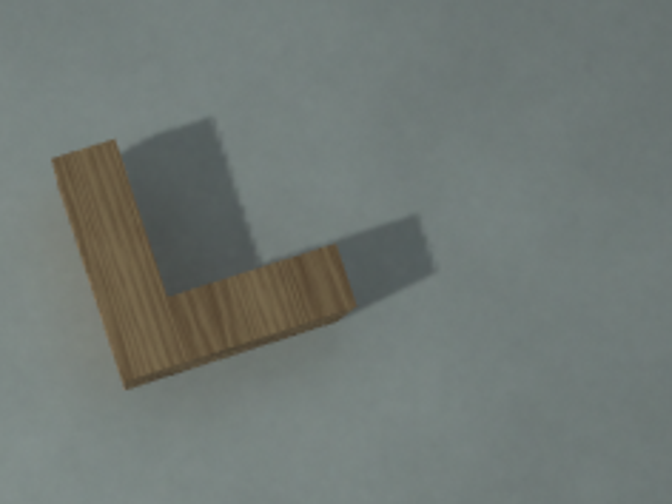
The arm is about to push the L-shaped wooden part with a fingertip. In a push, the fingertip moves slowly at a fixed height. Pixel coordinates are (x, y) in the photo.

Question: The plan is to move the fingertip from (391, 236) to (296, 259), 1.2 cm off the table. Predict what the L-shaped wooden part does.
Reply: It slides along with almost no turn.

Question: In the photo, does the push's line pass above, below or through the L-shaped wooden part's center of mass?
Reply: Through it

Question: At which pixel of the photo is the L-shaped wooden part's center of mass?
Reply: (178, 287)

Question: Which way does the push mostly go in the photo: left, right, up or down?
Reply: left
